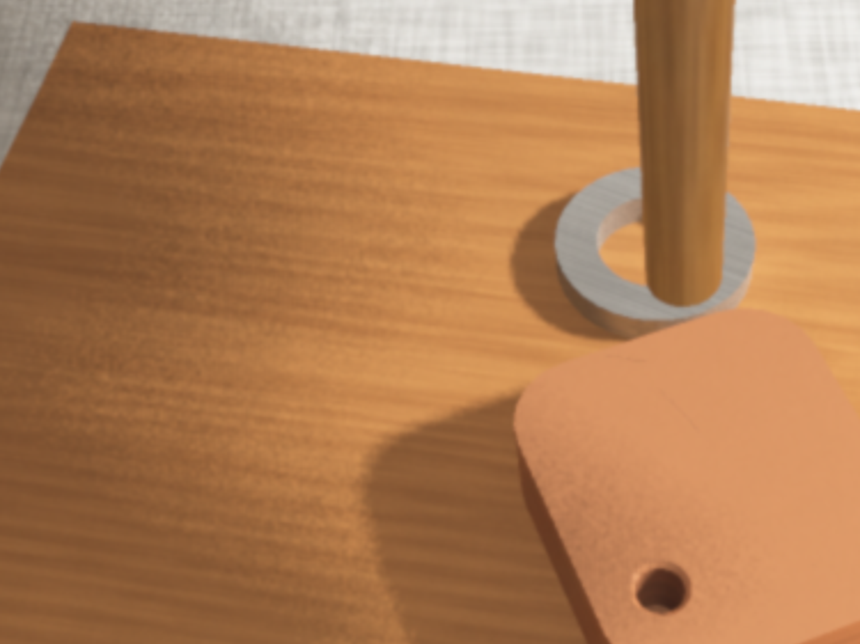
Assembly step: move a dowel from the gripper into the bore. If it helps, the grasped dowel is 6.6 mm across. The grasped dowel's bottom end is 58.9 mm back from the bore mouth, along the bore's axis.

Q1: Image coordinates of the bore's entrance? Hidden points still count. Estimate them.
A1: [660, 588]

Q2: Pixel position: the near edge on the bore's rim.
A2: [658, 610]

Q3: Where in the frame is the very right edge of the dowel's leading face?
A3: [722, 277]

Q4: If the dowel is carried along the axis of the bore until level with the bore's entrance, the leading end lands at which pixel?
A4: [653, 587]

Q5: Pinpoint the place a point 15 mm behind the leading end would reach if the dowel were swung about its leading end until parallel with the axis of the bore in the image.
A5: [697, 131]

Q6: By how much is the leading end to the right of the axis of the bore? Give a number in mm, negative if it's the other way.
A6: -1

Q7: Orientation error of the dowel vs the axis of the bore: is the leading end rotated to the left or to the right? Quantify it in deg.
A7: 3.7° right
